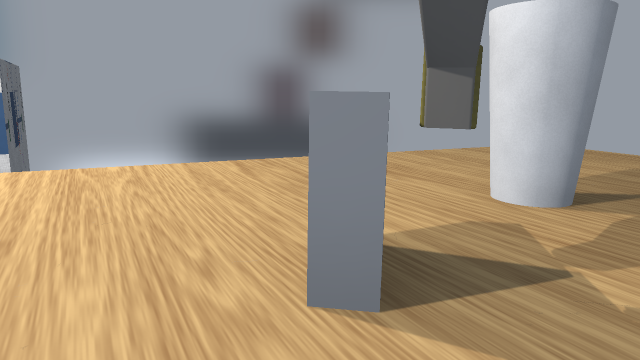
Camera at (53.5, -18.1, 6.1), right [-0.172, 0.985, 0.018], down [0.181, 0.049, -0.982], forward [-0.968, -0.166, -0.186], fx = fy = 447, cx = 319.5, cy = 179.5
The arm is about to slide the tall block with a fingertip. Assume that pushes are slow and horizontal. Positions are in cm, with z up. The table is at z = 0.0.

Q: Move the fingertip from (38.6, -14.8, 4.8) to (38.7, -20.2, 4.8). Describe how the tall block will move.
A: It starts to tip over.
